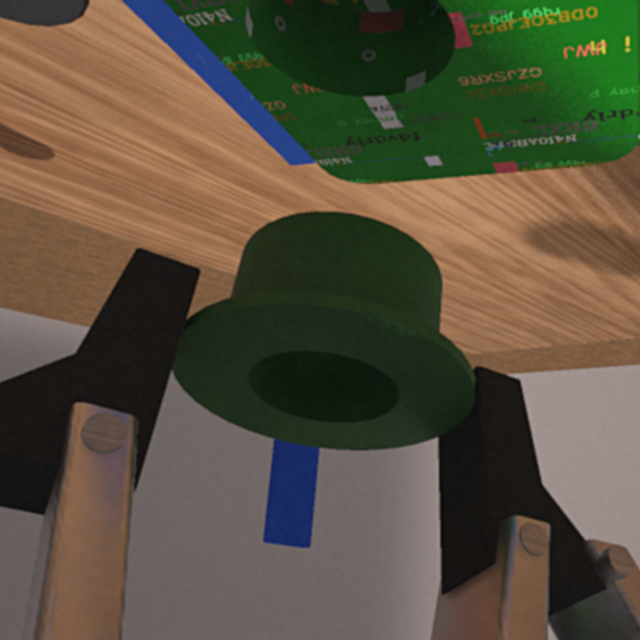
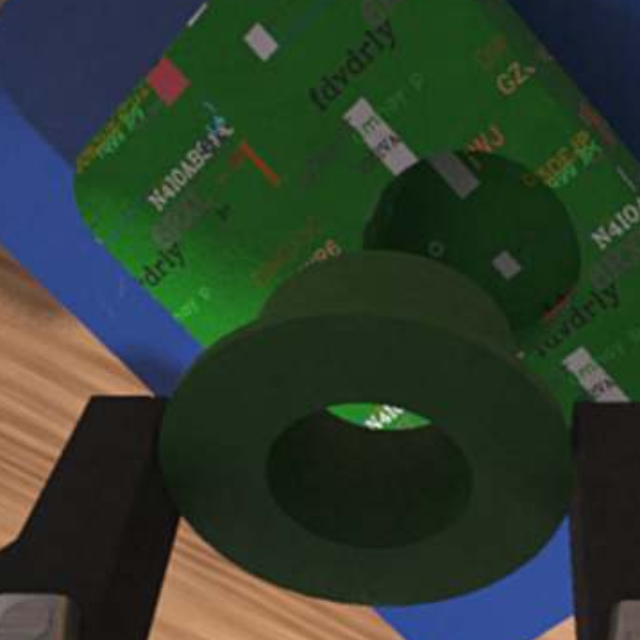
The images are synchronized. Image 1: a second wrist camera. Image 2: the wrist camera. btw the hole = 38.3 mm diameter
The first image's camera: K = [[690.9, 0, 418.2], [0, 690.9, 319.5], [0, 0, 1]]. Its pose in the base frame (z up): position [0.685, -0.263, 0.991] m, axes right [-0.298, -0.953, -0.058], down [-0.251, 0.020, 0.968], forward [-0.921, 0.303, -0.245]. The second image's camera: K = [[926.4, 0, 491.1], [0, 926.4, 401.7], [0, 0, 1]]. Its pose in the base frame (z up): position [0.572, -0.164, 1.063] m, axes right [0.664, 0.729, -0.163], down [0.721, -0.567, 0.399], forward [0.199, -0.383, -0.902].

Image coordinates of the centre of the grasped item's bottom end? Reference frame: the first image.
(342, 279)
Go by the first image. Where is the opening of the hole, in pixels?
(351, 38)
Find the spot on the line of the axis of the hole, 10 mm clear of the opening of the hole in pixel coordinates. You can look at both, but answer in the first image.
(347, 86)
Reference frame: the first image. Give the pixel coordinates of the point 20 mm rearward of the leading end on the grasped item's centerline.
(325, 384)
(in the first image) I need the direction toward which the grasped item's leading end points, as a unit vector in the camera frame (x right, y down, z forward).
[0.07, -0.83, 0.55]
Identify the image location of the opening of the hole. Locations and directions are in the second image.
(469, 263)
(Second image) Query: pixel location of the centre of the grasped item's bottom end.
(385, 363)
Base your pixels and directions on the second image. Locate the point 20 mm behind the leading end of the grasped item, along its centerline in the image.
(370, 475)
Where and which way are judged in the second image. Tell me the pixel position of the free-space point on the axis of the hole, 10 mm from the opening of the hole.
(458, 279)
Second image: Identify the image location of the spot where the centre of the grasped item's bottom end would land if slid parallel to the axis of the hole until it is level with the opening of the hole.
(457, 266)
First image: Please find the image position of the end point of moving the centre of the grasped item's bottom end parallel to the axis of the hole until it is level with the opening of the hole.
(363, 40)
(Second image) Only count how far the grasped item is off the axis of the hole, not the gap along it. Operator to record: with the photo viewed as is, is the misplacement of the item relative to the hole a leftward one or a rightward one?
Leftward
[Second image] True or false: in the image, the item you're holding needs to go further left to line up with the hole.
False
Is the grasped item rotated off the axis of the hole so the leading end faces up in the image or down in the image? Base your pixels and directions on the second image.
up
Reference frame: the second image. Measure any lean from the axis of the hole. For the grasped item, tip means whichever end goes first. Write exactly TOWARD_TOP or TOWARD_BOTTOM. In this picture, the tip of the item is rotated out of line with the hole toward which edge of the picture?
TOWARD_TOP
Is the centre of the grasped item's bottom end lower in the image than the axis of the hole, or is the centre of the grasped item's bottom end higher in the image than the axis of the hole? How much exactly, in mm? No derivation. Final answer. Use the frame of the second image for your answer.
lower, 0.6 mm
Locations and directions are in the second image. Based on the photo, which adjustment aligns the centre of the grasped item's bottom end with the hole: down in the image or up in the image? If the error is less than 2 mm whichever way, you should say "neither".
neither
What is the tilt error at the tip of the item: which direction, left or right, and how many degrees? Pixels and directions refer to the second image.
Left, 9°
